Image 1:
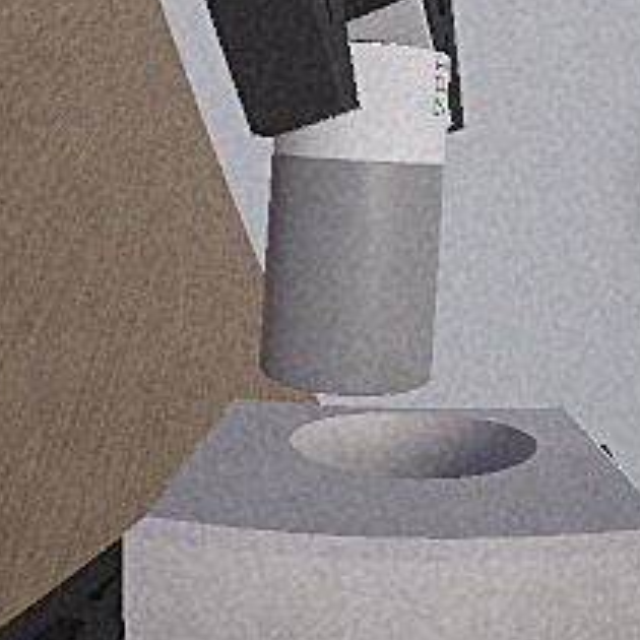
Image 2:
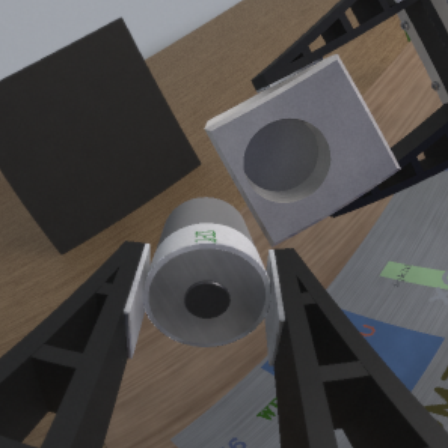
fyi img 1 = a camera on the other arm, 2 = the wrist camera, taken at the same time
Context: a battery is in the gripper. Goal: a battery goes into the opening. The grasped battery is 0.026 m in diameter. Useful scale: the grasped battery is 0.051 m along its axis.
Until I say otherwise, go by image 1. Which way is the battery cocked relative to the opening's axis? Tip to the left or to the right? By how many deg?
left, 1 degree

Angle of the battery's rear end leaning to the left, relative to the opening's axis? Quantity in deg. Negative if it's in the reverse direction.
-1

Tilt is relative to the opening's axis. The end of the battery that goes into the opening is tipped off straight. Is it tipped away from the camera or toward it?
away

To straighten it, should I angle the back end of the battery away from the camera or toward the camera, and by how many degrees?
Away from the camera, 3 degrees

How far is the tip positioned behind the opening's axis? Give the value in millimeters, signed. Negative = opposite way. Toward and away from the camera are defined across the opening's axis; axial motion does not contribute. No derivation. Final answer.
34

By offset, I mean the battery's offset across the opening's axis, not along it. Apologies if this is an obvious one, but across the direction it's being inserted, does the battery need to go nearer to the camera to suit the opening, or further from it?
nearer

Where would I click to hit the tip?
[344, 373]

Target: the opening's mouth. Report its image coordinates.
[414, 441]

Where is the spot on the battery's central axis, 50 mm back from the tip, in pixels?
[365, 51]

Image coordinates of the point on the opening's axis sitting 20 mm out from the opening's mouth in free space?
[421, 274]

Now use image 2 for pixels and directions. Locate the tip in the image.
[205, 235]

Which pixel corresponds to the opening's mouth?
[287, 161]

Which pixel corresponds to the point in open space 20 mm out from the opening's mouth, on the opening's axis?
[299, 172]

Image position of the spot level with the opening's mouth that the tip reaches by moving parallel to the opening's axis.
[205, 234]

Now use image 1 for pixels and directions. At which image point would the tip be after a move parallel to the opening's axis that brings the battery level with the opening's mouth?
[344, 379]

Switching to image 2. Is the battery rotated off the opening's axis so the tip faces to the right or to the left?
left

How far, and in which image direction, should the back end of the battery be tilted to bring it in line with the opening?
2° to the left

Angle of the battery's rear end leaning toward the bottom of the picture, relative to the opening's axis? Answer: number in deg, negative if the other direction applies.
-3

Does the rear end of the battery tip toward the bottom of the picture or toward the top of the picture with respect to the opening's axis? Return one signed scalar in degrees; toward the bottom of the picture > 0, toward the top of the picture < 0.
-3
